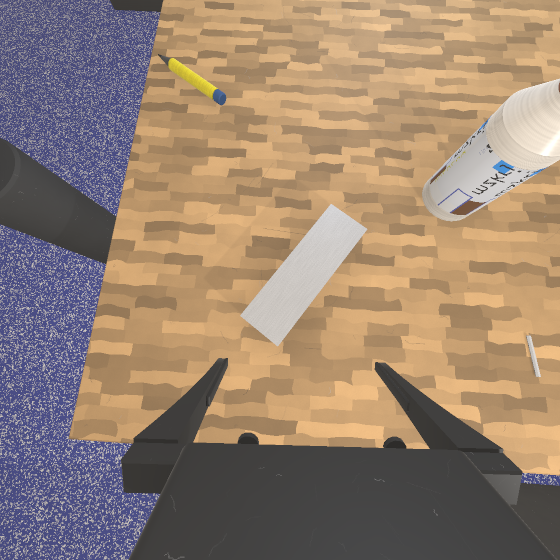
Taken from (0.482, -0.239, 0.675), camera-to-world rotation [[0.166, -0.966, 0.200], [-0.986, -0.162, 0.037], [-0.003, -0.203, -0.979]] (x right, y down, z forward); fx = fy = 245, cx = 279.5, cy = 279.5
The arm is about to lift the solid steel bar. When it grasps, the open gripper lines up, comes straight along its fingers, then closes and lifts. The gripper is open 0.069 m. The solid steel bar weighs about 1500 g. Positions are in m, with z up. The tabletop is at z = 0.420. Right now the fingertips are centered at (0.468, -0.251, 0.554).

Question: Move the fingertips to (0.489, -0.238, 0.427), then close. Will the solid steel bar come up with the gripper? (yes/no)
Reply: no

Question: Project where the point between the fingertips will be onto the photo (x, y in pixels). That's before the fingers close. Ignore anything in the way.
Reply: (281, 323)

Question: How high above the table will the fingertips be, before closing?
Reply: 0.007 m

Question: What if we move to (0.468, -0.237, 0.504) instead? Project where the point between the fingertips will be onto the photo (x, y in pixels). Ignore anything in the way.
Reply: (274, 350)

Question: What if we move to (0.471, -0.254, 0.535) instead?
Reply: (303, 355)
